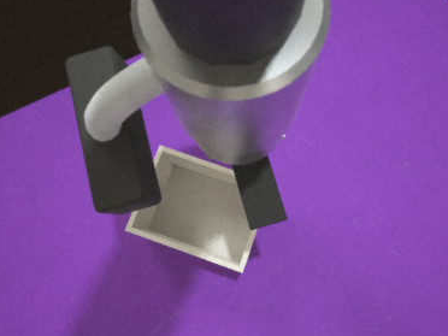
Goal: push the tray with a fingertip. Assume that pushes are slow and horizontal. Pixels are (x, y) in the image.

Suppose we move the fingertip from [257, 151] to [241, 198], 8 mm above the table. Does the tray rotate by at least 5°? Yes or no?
Yes
